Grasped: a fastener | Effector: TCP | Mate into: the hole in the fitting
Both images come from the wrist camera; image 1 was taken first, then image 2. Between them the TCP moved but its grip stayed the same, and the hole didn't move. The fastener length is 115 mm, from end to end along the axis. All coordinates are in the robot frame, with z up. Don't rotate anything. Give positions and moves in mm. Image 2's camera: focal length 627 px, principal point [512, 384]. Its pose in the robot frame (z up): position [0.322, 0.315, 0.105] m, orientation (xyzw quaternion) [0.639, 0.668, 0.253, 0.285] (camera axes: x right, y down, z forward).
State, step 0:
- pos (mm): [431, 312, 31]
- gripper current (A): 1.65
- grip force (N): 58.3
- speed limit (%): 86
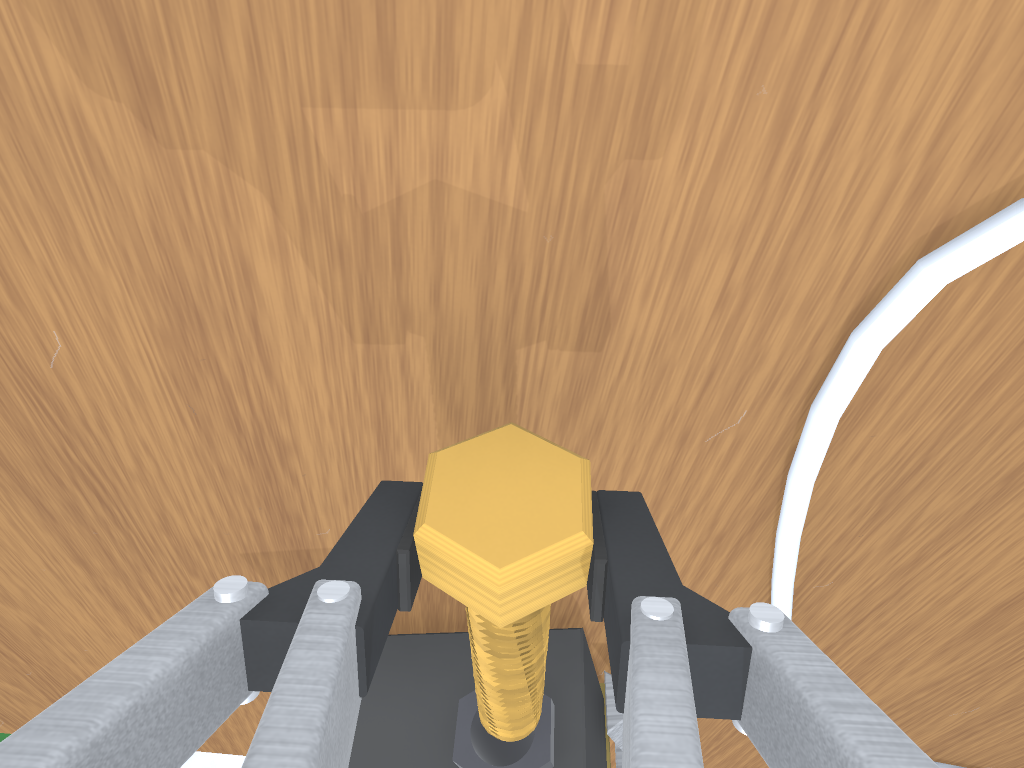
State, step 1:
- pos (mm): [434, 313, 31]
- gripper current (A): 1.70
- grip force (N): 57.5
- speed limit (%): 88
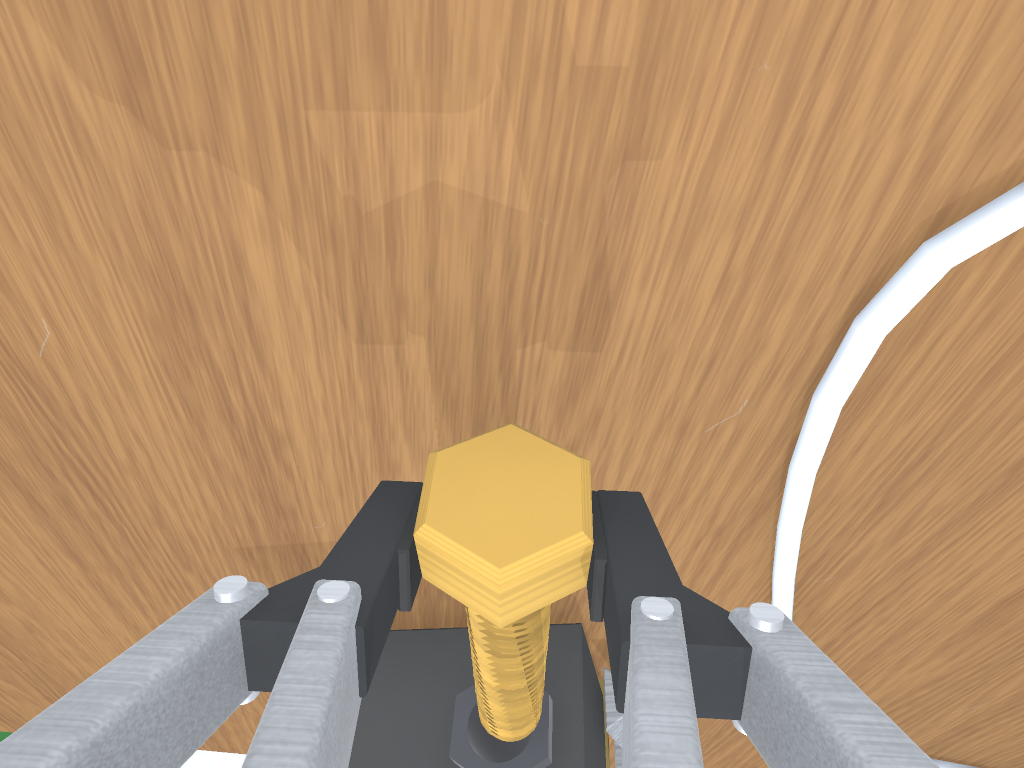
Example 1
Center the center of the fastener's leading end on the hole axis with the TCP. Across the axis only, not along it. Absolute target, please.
[435, 309, 35]
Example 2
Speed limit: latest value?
88%
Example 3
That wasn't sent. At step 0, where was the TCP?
[431, 312, 31]
